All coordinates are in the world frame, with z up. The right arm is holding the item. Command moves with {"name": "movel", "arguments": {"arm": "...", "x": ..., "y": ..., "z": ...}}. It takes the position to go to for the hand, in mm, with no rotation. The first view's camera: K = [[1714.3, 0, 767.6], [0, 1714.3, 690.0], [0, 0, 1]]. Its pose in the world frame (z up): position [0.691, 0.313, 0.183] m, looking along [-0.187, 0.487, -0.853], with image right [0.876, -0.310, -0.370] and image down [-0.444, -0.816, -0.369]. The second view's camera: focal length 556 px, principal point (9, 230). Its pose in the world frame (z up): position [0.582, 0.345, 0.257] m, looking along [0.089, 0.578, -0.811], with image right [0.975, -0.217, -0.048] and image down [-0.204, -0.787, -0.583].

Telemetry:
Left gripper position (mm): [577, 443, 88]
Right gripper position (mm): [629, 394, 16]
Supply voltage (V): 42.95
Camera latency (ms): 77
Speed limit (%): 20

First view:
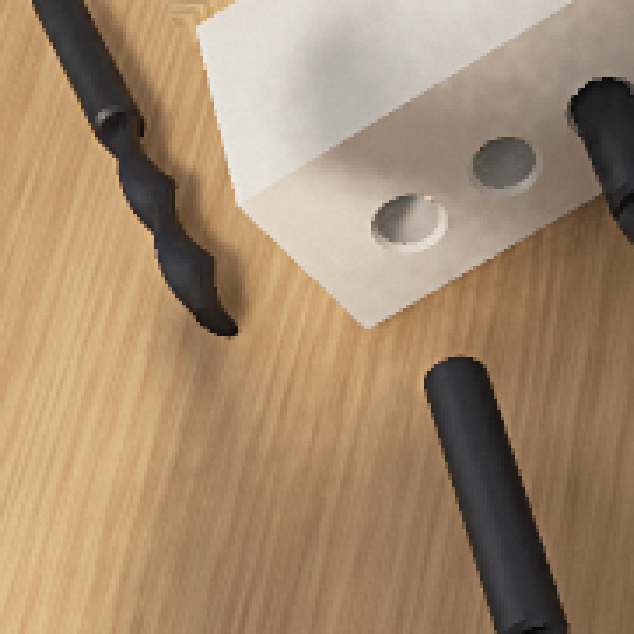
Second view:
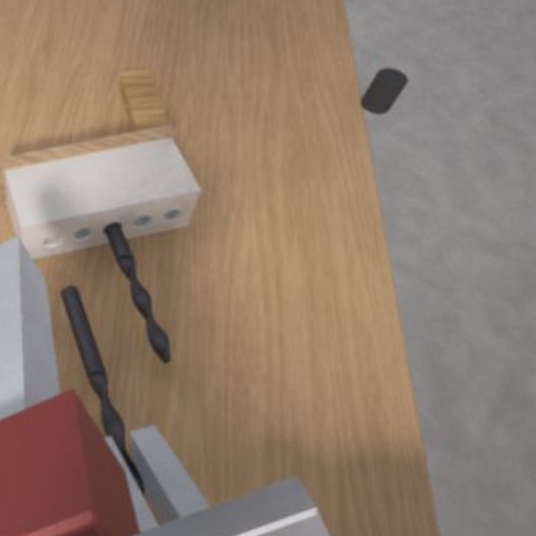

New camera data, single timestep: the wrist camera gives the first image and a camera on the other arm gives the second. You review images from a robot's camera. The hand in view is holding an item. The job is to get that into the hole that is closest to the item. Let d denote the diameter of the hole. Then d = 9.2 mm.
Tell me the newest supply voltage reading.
42.95 V

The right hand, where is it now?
[629, 394, 16]
